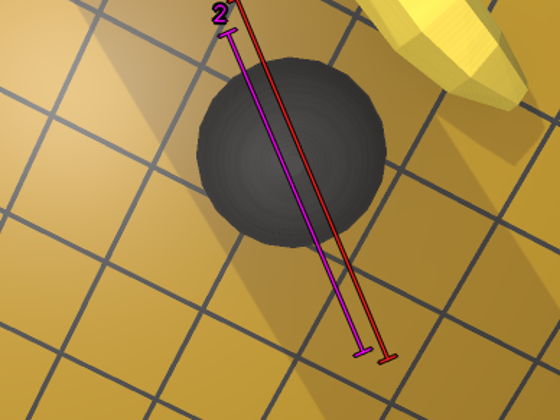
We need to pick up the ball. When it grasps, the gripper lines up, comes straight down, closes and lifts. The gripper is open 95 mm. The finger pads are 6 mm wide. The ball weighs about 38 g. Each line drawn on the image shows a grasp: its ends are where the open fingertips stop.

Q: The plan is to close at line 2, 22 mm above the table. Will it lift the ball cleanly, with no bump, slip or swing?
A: Yes
